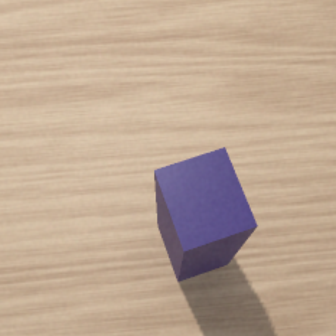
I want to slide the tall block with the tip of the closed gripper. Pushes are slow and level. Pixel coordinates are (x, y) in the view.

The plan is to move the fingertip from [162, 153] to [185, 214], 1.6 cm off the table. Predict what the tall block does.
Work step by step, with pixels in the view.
In the view, it goes mostly down.
The center of mass is at [197, 226]. Projected to the push's height, it's at [194, 237].
The push's line passes through the center of mass.
Pushing down, through the center of mass, slides it with almost no turn.
Answer: It slides along with almost no turn.
